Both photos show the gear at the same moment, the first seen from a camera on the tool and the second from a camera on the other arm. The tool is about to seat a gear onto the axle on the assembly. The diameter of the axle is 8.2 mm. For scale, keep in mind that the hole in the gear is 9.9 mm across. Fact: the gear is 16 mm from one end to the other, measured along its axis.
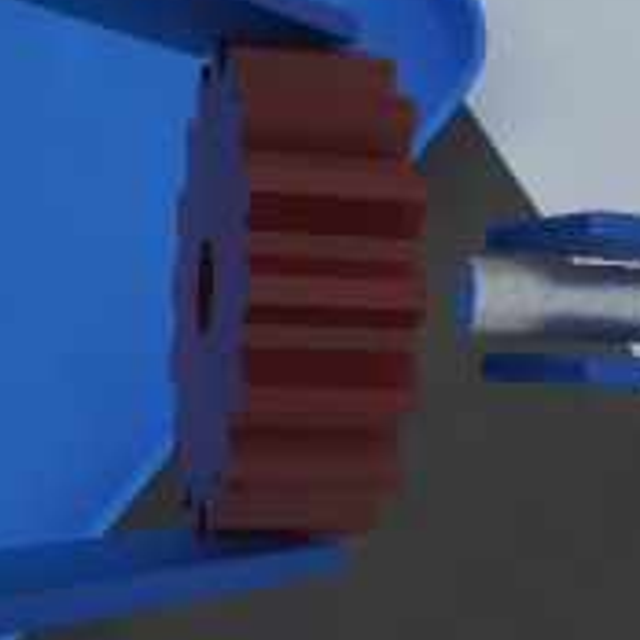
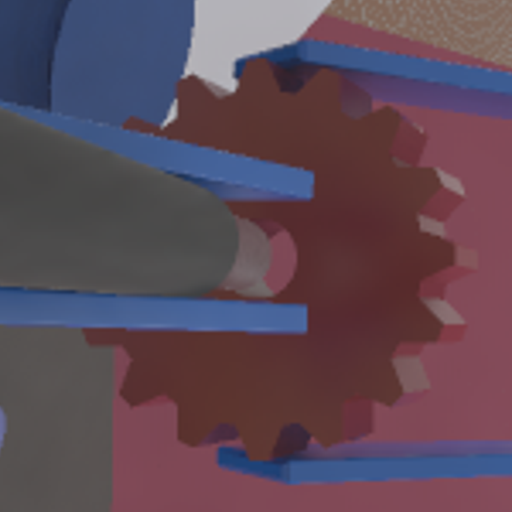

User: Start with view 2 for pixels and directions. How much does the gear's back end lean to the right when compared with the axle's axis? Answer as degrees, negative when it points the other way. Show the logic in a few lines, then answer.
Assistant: Leading end at (258, 258)
10 mm back along its center line: (283, 262)
If it were straight, that would be at (275, 262)
The difference has a component of 7.9 px to the right
At about 7.6 px/mm, that's 7.9 / 7.6 = 1.0 mm
Its back end leans asin(1.0 / 10) = 6° that way, so its leading end points to the left
Answer: 6
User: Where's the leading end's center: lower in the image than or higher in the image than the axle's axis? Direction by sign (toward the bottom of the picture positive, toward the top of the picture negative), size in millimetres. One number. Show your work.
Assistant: Leading end at (258, 258), axle at (236, 254)
Gap along the axis ≈ 11.3 mm
Pushed straight on, it lands at (235, 253)
Its miss has a component of 1.5 px toward the top of the picture
Scale that way ≈ 8.69 px/mm
Offset = 1.5 / 8.69 = 0.2 mm
Answer: -0.2
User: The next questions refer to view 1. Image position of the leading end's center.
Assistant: (358, 294)
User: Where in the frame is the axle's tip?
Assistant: (466, 297)
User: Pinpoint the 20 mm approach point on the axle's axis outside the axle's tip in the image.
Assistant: (273, 288)
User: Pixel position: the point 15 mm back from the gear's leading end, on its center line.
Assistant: (212, 287)
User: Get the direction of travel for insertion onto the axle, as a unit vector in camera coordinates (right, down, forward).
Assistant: [0.97, 0.04, 0.22]
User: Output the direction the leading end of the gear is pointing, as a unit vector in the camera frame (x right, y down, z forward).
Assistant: [0.95, 0.04, 0.32]
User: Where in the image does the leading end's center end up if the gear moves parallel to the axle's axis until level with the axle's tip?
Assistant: (466, 298)
